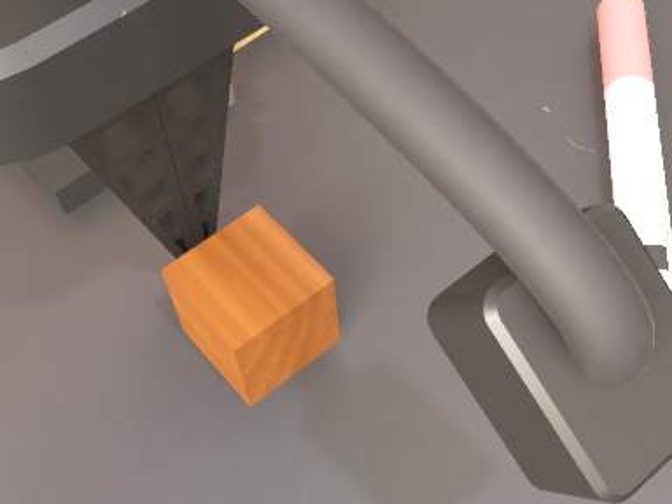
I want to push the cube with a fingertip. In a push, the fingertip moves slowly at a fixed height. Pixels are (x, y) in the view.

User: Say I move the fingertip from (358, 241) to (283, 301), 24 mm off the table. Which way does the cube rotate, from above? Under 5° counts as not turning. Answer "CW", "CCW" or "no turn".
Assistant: CW
